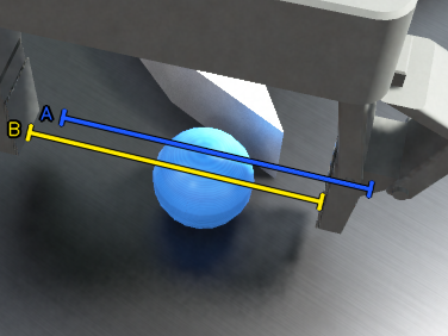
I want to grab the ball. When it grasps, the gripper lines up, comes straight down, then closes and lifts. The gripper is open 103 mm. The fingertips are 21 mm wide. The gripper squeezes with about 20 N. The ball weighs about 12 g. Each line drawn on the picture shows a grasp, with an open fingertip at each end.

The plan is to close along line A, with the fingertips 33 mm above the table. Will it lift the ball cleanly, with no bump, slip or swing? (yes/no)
no
